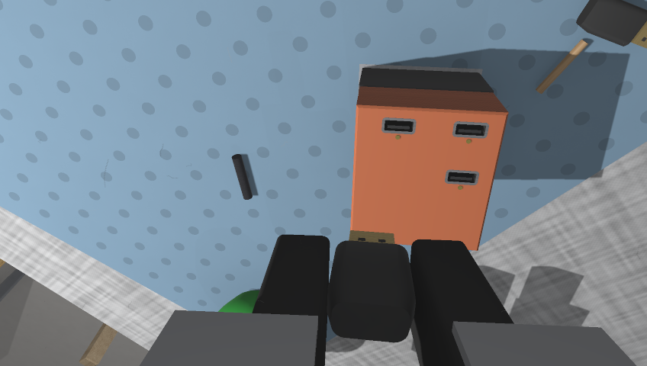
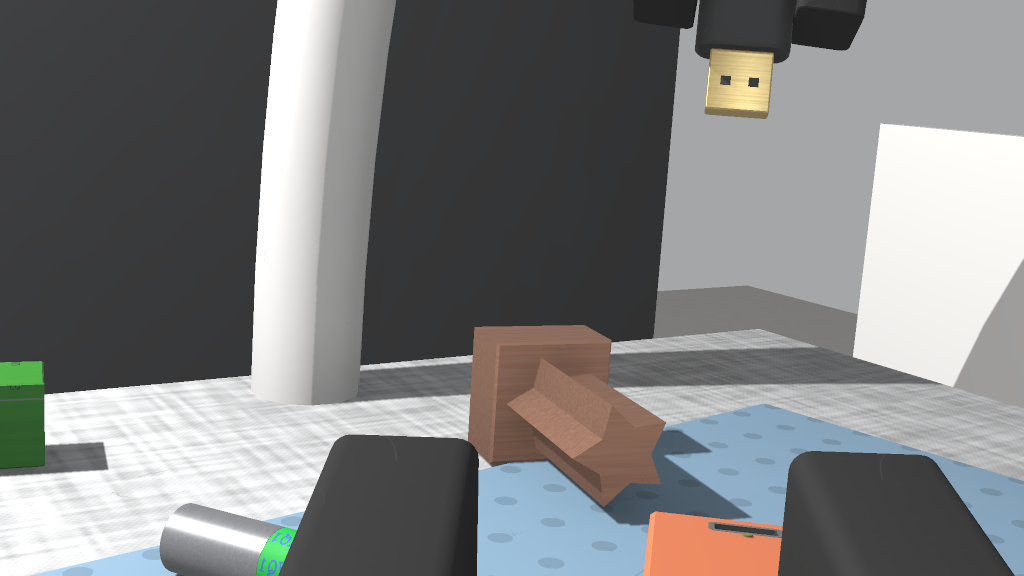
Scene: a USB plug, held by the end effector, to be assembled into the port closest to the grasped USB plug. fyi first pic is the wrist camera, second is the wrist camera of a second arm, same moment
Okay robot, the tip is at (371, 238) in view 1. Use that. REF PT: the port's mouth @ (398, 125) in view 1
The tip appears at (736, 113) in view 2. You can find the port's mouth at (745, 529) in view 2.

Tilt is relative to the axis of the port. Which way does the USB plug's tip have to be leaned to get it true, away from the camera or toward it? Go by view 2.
Away
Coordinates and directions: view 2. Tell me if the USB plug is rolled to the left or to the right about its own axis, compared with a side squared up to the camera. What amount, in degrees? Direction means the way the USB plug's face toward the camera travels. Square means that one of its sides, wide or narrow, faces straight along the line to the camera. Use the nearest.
Right, 2°
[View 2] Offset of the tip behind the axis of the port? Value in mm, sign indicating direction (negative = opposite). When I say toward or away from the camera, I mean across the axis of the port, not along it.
-4.2
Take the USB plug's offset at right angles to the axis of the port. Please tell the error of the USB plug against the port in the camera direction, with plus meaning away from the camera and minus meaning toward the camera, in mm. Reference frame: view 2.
-4.2 mm
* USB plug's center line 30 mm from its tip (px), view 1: (370, 298)
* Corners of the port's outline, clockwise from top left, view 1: (385, 119), (413, 121), (412, 131), (384, 130)
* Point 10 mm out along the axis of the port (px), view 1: (399, 134)
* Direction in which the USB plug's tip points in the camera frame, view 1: [0.10, -0.29, 0.95]
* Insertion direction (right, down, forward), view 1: [0.12, -0.46, 0.88]
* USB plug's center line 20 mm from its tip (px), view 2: (745, 14)
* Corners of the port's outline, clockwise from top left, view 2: (714, 523), (776, 530), (778, 536), (714, 529)
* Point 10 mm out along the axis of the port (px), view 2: (750, 479)
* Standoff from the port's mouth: 80.7 mm
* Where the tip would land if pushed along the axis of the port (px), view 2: (698, 528)
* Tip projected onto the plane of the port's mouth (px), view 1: (376, 132)
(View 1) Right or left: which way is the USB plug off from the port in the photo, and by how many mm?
Left, 9.7 mm
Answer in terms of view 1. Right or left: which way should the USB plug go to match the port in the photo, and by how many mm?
Right, 9.7 mm
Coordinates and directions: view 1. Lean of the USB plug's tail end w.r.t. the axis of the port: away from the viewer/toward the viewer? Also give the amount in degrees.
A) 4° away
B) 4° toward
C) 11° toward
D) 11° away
C
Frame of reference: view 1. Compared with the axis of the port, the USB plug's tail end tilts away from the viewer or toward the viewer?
Toward
